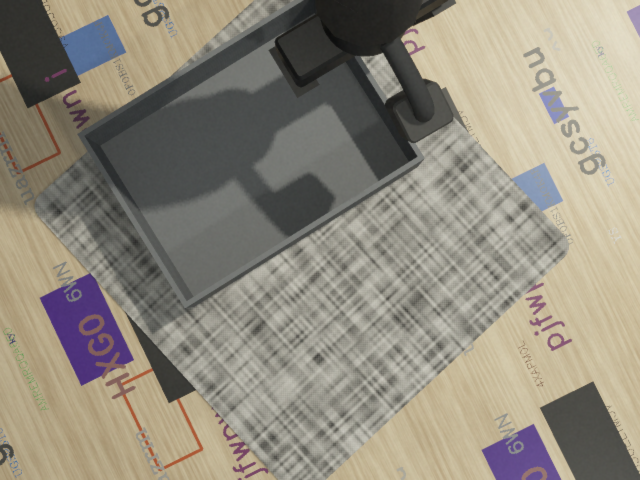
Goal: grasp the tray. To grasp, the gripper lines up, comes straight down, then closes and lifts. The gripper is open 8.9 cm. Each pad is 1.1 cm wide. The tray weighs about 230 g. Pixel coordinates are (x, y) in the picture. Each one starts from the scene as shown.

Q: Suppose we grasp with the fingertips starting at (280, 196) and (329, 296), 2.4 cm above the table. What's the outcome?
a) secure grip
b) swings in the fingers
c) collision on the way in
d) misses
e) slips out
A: a

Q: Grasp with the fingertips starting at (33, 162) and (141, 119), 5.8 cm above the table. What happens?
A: The fingers miss it, and close on air.

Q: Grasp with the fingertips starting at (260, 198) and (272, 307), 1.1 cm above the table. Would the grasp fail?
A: No.
